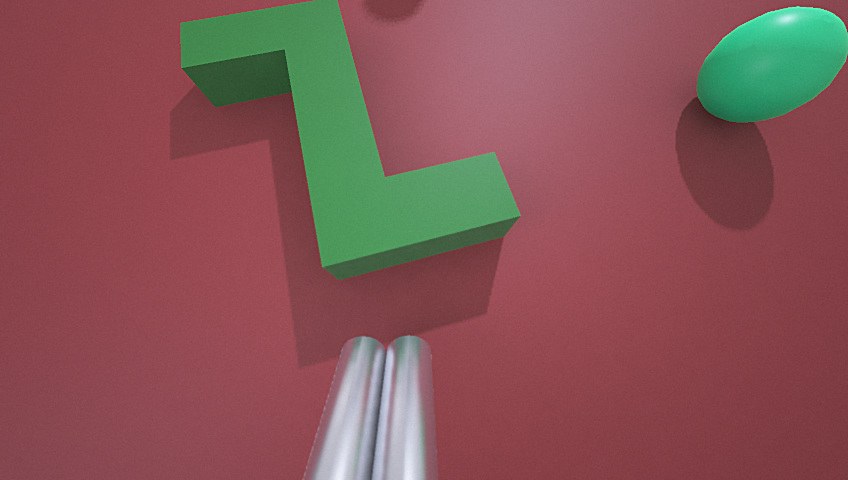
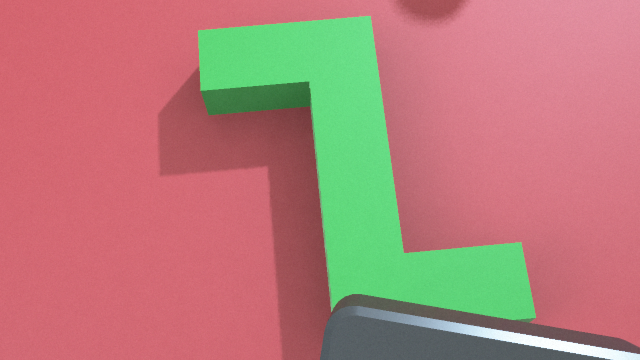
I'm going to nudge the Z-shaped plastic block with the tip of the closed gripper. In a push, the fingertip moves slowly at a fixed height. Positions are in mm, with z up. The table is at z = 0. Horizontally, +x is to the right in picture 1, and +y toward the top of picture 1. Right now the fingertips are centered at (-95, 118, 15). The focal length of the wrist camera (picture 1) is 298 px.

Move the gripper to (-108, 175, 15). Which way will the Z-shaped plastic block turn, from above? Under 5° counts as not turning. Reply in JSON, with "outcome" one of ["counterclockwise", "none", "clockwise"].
{"outcome": "none"}

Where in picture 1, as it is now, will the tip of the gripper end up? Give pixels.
(359, 192)
